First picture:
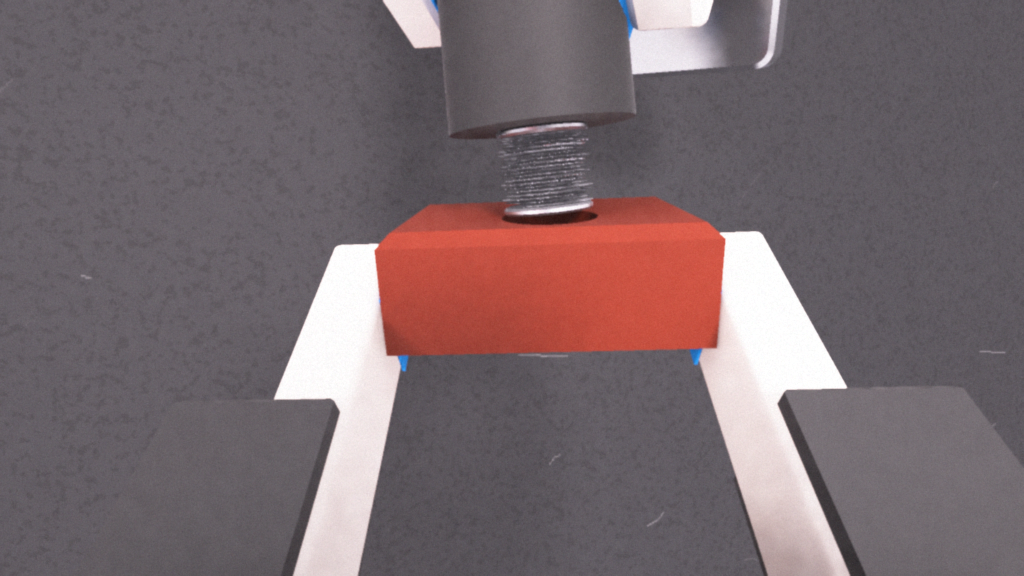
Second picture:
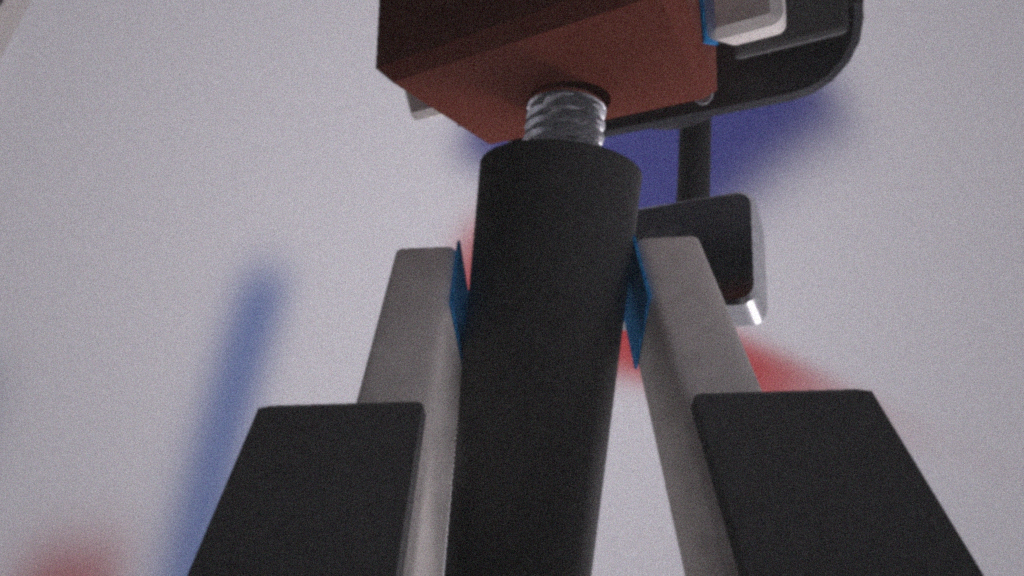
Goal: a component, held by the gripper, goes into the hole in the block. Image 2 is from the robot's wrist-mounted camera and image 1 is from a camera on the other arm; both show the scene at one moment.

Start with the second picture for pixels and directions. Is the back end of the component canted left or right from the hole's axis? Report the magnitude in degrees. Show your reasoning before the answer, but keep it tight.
Tip at (566, 106)
50 mm back along its center line: (539, 361)
If it were straight, that would be at (564, 363)
The difference has a component of 24.8 px left
At about 5.43 px/mm, that's 24.8 / 5.43 = 4.6 mm
Its back end leans asin(4.6 / 50) = 5° that way, so its tip points right
Answer: 5° left
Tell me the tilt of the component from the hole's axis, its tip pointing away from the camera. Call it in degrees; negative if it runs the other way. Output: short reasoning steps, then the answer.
If it were straight, the component would be seen about 64° from end-on
It's seen about 62° from end-on
Its back end leans 64 - 62 = 2° toward the camera, so its tip points away from the camera
Answer: 2
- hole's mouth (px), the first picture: (549, 216)
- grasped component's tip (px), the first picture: (548, 211)
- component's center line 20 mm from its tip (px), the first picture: (538, 90)
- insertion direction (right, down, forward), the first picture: [0.04, 0.96, 0.29]
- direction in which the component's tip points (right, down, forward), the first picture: [0.10, 0.97, 0.22]
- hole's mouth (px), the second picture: (567, 102)
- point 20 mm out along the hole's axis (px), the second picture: (566, 201)
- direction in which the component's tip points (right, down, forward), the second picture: [0.11, -0.98, 0.14]
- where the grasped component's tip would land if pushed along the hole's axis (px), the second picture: (566, 102)
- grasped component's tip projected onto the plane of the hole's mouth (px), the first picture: (548, 216)
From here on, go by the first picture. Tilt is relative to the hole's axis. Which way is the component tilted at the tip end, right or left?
Right
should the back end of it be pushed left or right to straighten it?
right
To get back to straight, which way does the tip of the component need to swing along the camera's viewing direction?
Away from the camera
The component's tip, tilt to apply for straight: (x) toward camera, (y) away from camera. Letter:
y
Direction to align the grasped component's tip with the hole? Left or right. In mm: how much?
0.1 mm right
